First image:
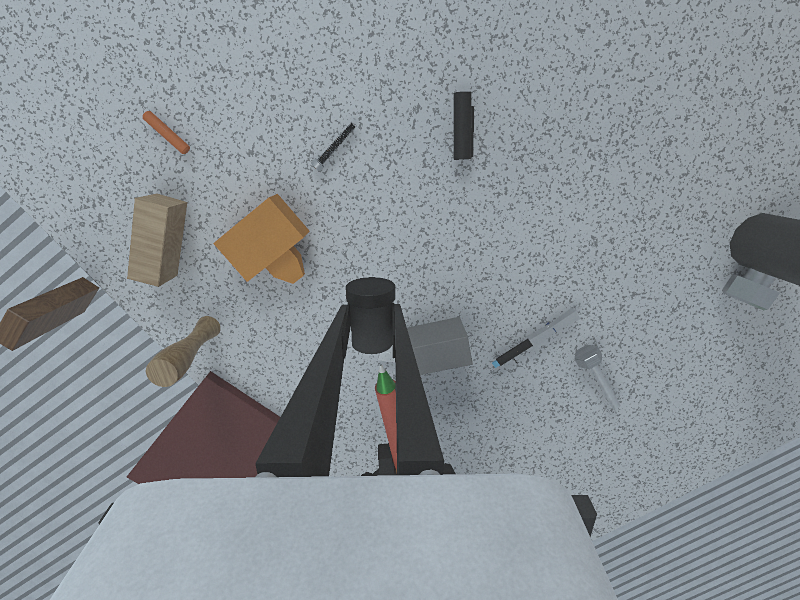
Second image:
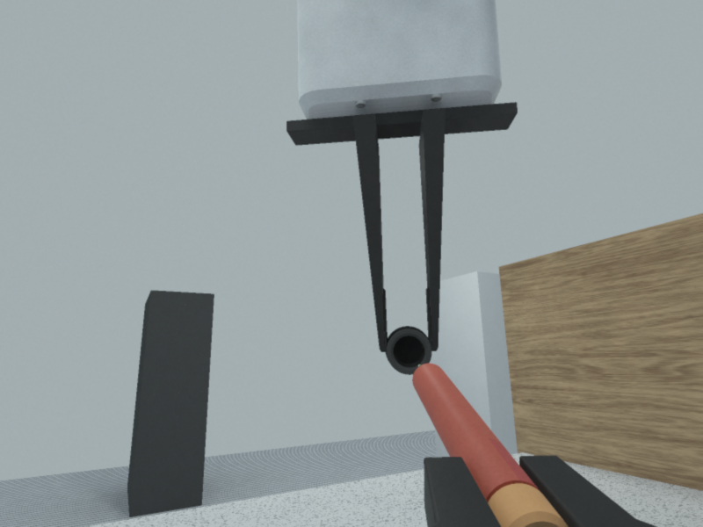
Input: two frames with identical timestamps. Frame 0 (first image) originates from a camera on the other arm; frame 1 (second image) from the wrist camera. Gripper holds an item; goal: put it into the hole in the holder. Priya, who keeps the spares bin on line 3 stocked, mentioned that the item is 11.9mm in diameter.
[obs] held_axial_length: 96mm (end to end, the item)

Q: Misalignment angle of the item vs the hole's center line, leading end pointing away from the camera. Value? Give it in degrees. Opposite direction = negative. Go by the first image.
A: -13

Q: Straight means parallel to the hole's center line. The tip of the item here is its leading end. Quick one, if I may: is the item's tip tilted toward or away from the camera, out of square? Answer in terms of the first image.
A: Toward

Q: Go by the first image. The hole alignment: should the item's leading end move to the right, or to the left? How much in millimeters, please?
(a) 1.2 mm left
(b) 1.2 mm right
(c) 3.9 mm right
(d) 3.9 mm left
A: d

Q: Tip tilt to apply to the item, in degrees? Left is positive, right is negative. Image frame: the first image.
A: -9°

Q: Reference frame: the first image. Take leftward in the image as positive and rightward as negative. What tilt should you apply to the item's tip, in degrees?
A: -9°

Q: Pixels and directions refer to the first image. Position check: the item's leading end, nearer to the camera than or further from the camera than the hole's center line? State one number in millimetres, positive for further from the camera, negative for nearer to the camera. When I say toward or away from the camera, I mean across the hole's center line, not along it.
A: +4.6

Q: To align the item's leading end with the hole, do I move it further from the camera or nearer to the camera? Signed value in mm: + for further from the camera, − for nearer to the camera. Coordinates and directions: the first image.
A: -4.6
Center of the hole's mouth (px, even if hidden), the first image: (372, 344)
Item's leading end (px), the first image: (380, 364)
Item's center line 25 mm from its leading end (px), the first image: (388, 397)
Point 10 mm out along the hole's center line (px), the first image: (372, 362)
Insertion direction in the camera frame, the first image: [0.00, -0.92, -0.40]
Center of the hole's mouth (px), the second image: (409, 351)
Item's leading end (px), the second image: (419, 365)
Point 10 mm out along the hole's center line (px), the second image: (409, 353)
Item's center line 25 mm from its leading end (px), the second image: (435, 389)
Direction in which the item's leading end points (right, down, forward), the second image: [-0.04, -0.06, 1.00]
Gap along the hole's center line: 14.6 mm
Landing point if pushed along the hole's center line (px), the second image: (418, 362)
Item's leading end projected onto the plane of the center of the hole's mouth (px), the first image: (380, 339)
